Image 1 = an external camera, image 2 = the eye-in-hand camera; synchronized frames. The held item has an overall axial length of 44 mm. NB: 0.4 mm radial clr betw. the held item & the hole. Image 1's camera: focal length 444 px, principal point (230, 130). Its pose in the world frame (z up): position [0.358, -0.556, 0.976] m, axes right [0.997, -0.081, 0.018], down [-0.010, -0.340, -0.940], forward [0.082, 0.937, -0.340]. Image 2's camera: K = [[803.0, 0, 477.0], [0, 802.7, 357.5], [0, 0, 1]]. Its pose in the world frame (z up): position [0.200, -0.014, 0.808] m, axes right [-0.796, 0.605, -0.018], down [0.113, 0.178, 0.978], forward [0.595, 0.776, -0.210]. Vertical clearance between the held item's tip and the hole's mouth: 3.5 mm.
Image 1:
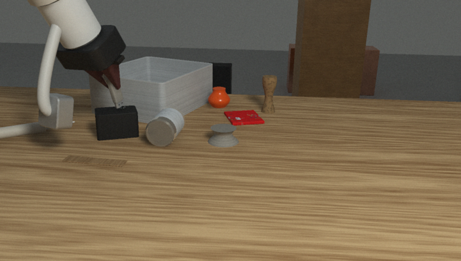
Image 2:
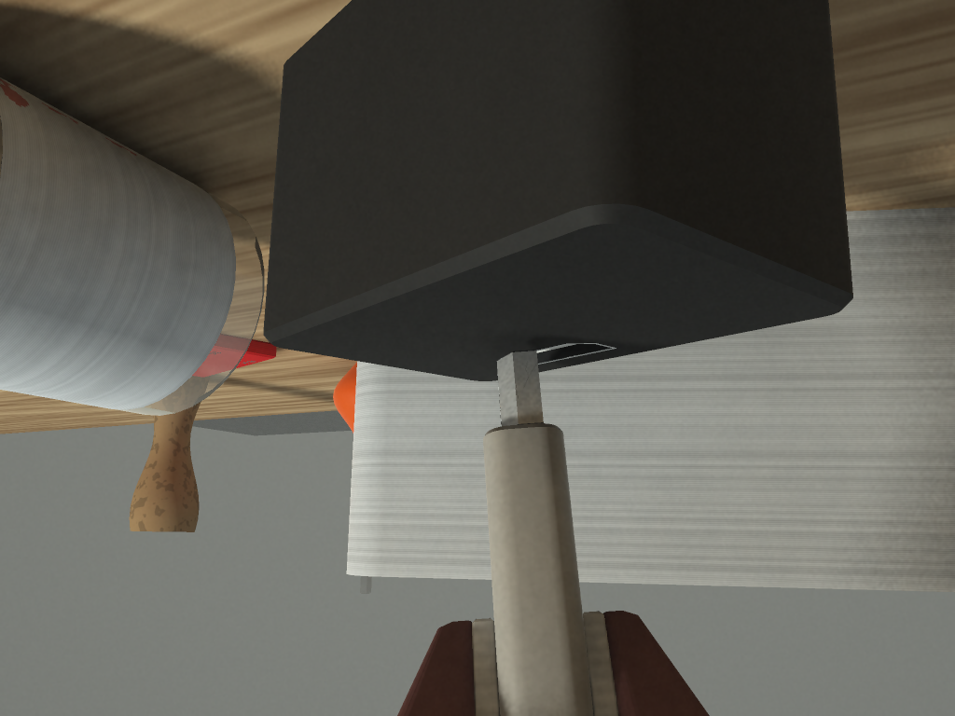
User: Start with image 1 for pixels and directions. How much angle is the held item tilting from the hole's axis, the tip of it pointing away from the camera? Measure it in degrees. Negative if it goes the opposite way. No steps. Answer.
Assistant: 6

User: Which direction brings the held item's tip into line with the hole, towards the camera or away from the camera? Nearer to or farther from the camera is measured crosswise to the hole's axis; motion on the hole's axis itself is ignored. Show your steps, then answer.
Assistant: Image 1: tip at (120, 106), hole at (120, 107)
Image 2: tip at (516, 374), hole at (553, 353)
Let g be the gap along the axis, d the offset away from image 1's camera, and s the offset to the right in image 1
s ≈ 0.5 mm
In image 1 it looks 1.6 mm out along the axis: 0.96 g + 0.29 d = 1.6
In image 2 it looks -4.4 mm across the axis (right is positive): 0.66 d - 0.75 s = -4.4
Solving: g = 3.5 mm, d = -6.1 mm
Final answer: away

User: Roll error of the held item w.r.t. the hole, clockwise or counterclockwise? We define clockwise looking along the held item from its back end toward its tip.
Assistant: counterclockwise
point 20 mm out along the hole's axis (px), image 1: (119, 94)
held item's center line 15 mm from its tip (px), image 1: (117, 96)
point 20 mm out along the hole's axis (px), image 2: (553, 517)
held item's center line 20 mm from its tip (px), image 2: (530, 542)
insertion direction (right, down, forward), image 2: [0.02, -0.98, 0.21]
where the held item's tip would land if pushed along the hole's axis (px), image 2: (516, 346)
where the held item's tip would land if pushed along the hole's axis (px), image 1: (120, 108)

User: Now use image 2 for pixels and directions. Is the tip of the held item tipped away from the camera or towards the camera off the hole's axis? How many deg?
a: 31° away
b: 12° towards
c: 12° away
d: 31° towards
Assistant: c

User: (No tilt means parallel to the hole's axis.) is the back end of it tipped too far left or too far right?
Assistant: right

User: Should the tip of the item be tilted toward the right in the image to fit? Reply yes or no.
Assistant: yes
